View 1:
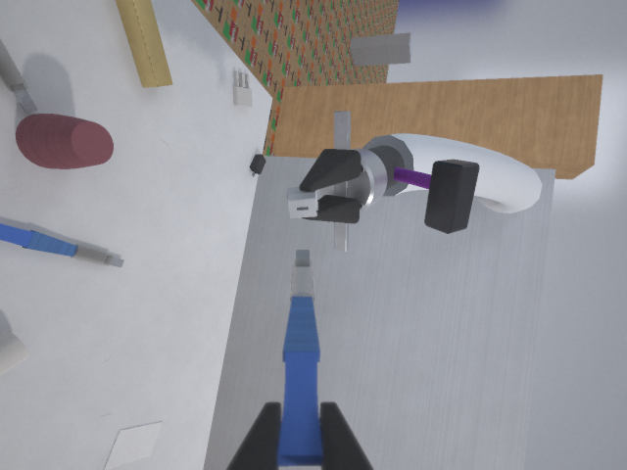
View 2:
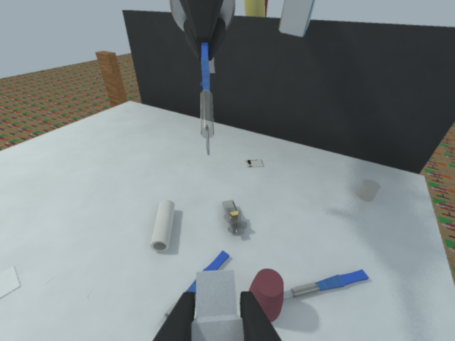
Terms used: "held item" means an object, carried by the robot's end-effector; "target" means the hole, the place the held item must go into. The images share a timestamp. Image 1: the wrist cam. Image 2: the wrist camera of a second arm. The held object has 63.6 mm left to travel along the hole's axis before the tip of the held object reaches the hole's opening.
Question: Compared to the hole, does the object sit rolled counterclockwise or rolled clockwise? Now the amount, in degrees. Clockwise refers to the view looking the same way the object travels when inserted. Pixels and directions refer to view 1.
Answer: Clockwise, 5°
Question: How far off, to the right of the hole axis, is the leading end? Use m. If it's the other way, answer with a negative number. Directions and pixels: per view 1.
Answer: 0.001
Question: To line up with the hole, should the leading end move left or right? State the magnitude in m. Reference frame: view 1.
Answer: Left, 0.001 m
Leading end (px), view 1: (302, 250)
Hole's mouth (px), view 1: (302, 208)
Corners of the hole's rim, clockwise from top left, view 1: (296, 207), (307, 206), (308, 209), (296, 210)
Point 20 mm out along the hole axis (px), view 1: (302, 218)
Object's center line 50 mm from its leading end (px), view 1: (302, 306)
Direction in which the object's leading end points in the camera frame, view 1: [-0.02, -0.44, 0.90]
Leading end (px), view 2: (208, 152)
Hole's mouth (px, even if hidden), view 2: (214, 273)
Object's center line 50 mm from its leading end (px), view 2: (206, 91)
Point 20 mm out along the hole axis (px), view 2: (212, 227)
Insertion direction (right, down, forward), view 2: [0.07, 0.87, -0.50]
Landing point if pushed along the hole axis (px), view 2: (211, 273)
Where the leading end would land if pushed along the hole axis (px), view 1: (303, 210)
